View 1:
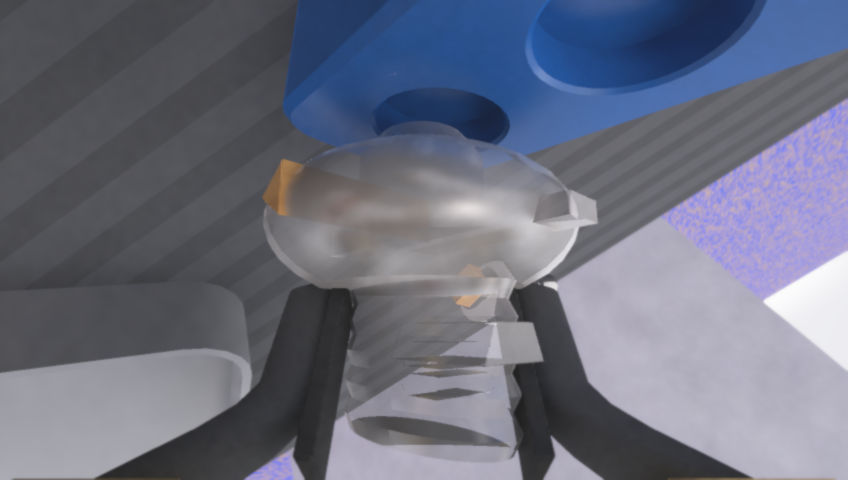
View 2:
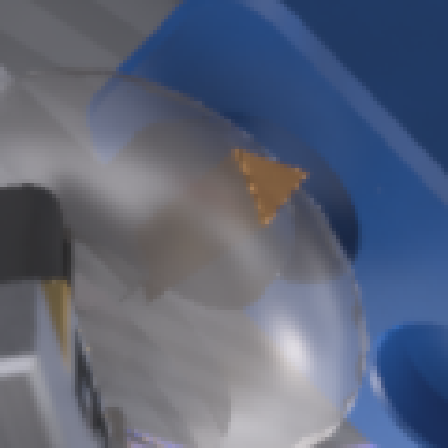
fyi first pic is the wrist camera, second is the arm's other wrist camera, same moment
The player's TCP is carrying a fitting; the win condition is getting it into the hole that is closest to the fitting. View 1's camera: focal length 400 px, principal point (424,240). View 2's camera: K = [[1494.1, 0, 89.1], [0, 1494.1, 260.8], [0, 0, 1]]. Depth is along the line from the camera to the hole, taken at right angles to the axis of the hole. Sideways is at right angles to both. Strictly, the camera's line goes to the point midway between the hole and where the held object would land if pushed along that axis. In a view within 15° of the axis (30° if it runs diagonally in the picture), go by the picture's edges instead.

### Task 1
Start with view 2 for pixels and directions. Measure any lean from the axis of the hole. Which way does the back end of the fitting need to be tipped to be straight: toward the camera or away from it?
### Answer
The back end needs to be tipped toward the camera.
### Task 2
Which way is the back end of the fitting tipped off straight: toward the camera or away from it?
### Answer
The back end is tipped away from the camera.
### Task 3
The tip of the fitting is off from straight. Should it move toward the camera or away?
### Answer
away
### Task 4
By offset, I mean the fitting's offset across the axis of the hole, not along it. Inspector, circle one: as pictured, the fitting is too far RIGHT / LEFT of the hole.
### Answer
Left
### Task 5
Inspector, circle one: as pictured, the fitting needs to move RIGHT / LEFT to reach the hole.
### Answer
Right
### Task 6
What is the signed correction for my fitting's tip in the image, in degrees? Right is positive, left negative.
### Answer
2°
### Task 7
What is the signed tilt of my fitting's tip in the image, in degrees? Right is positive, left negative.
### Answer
-2°
